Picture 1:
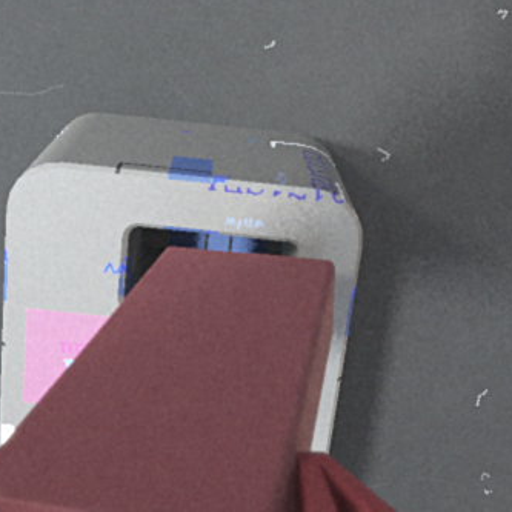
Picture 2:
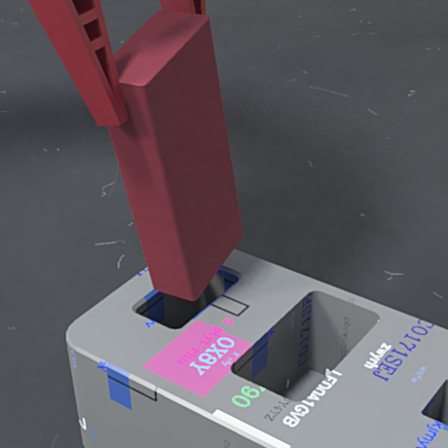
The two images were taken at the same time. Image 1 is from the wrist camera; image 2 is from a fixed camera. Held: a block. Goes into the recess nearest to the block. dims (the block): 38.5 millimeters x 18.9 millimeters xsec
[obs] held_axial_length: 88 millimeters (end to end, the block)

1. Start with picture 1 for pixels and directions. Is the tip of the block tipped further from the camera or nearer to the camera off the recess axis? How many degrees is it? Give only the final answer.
Further, 2°
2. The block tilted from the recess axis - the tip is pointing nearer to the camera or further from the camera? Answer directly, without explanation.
Further
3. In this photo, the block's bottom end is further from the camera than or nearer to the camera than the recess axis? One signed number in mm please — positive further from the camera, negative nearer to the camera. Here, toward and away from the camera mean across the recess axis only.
-0.2
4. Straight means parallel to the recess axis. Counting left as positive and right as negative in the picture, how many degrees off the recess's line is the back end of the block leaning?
12°
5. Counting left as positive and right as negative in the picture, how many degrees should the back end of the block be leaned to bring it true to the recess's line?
-12°
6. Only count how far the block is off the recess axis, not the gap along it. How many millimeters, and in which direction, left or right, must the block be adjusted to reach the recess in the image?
8.7 mm, left
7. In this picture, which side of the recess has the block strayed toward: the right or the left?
It has strayed toward the right.
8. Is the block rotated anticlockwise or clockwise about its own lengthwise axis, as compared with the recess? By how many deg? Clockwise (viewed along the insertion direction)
Anticlockwise, 6°
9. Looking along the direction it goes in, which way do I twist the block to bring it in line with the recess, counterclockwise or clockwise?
Twist it 6° clockwise.
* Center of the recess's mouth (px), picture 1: (210, 276)
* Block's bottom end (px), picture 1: (247, 292)
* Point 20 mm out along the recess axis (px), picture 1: (207, 316)
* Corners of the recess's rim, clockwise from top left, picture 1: (128, 226), (301, 244), (289, 325), (122, 307)
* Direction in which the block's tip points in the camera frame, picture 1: [0.23, -0.21, 0.95]
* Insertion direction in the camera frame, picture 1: [0.03, -0.26, 0.97]
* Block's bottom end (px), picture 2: (199, 261)
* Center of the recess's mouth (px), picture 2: (188, 291)
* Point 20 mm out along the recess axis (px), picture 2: (186, 246)
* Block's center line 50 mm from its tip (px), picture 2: (175, 150)
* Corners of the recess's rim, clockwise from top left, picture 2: (132, 308), (198, 257), (241, 275), (177, 329)
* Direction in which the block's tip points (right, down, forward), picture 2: [0.17, 0.64, 0.75]
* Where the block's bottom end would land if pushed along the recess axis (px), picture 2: (199, 279)
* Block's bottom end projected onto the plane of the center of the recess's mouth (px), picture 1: (247, 276)
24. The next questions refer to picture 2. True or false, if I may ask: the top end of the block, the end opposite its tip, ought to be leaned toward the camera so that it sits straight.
False
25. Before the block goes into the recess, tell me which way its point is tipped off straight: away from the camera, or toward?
Away
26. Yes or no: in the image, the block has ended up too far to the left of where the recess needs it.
No
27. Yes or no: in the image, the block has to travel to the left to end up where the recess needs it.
Yes
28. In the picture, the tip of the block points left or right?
right
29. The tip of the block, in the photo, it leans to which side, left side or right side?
right
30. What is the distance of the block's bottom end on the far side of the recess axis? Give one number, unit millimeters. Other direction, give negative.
7.4
